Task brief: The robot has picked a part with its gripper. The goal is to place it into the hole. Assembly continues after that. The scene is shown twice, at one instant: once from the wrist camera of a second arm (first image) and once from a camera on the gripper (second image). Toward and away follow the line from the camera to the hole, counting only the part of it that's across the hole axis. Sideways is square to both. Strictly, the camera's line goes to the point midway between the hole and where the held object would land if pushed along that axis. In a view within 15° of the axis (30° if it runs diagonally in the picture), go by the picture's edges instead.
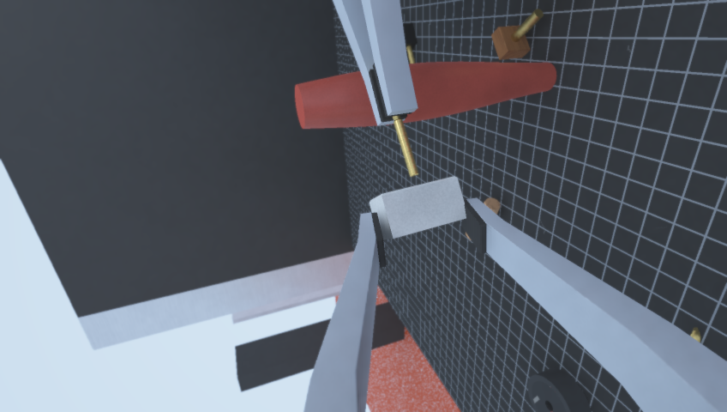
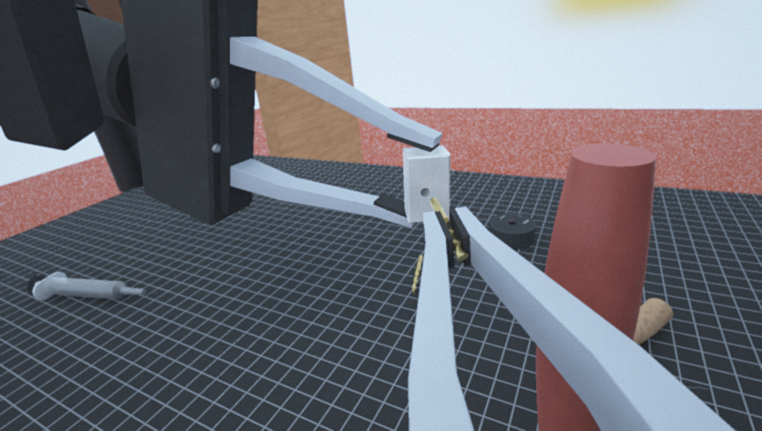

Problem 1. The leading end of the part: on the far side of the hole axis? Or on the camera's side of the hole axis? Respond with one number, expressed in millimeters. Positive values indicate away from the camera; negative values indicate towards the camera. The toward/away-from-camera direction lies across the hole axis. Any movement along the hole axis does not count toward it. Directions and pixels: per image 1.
3.6
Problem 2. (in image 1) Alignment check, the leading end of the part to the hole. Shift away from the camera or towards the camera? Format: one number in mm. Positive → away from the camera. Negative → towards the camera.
-3.6
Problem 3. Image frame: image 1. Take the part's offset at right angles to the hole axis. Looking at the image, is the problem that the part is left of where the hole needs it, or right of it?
It's right of it.
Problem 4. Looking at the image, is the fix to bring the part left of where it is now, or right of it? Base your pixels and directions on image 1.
The fix is to bring it left.
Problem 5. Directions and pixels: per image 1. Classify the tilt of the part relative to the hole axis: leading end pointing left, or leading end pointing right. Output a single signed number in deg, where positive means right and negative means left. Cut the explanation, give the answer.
1.6
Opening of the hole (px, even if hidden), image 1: [414, 187]
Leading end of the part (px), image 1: [414, 175]
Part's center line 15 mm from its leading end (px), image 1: [403, 138]
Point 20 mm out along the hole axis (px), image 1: [400, 136]
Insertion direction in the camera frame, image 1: [0.26, 0.96, -0.06]
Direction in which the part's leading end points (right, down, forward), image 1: [0.28, 0.96, -0.05]
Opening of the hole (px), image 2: [425, 192]
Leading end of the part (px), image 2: [433, 201]
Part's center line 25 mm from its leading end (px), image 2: [446, 224]
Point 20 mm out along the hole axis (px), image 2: [433, 210]
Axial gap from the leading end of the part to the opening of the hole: 4.6 mm
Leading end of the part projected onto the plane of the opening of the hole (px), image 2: [431, 197]
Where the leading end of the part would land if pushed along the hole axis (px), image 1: [417, 187]
